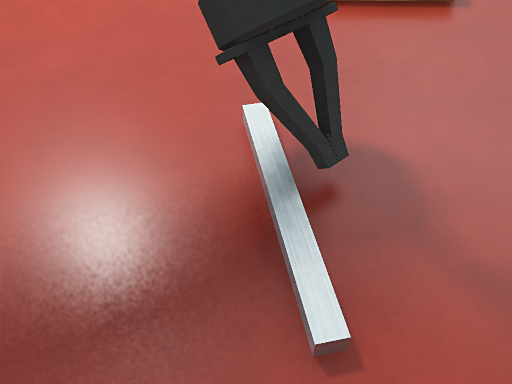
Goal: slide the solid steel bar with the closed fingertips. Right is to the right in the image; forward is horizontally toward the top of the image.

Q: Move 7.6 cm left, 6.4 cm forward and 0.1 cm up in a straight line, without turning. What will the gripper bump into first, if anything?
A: The solid steel bar
